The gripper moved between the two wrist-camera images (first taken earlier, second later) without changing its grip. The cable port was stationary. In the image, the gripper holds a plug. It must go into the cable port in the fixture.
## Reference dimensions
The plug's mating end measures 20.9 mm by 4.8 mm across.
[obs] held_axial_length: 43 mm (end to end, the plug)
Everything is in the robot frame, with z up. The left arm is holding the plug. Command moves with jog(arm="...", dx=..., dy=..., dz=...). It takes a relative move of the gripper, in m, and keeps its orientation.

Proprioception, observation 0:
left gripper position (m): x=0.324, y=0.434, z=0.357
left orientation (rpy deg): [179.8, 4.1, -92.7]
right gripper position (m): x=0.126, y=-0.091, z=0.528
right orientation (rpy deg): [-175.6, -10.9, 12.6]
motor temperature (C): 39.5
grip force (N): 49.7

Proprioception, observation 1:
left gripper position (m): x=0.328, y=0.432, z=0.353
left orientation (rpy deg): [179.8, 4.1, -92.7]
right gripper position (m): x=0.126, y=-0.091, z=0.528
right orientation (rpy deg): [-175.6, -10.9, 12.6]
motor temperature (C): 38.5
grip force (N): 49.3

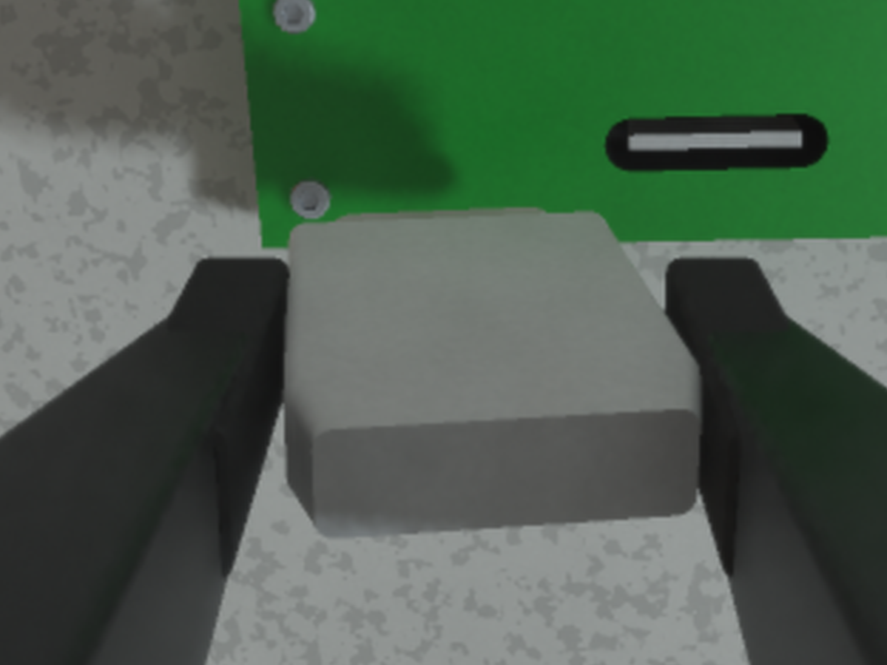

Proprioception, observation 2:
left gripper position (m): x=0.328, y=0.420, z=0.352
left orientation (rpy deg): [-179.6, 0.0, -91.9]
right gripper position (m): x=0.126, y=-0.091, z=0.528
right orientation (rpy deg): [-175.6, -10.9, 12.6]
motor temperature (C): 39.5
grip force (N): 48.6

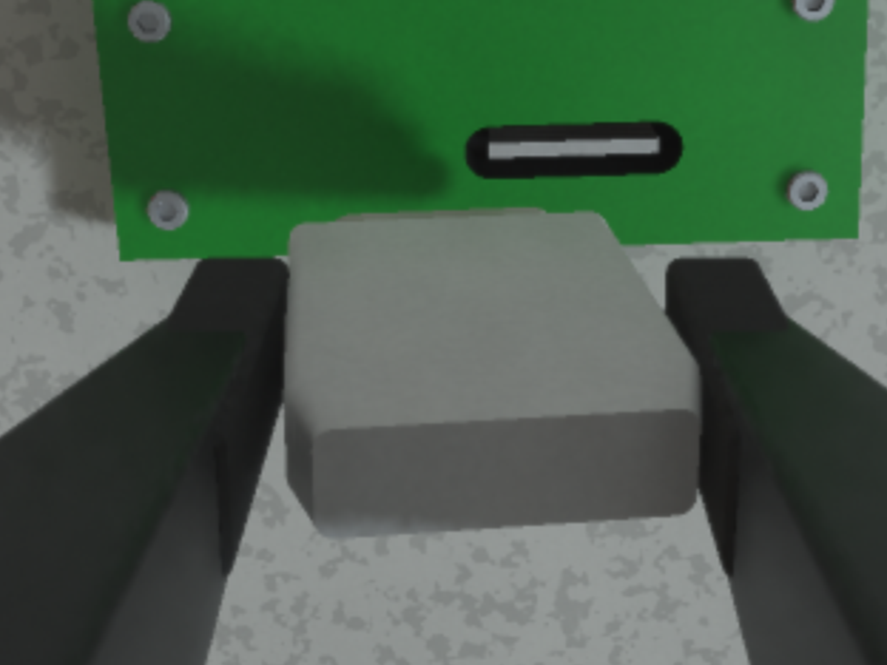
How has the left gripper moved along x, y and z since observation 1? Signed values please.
x=0.000, y=-0.012, z=-0.001
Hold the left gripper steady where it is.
jog(arm="left", dx=0.000, dy=0.000, dz=0.000)
